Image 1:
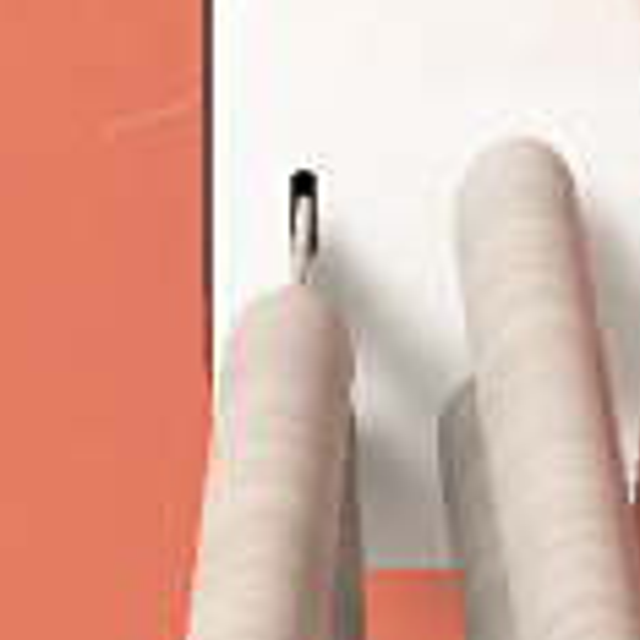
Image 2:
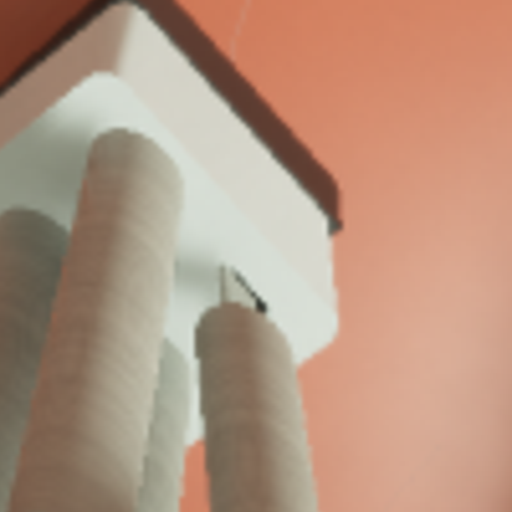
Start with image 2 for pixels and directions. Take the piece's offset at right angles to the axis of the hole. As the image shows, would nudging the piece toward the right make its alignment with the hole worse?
No

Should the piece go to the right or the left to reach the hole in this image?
The right

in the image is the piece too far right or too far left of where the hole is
too far left

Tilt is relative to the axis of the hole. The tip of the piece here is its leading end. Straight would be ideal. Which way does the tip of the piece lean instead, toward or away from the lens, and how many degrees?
Away from the lens, 3.3°

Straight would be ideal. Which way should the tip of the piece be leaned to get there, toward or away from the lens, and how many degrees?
Toward the lens, 3.3°

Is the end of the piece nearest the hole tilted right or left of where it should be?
left

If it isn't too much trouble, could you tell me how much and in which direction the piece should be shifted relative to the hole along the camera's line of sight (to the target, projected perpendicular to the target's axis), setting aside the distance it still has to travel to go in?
1.2 mm away from the camera
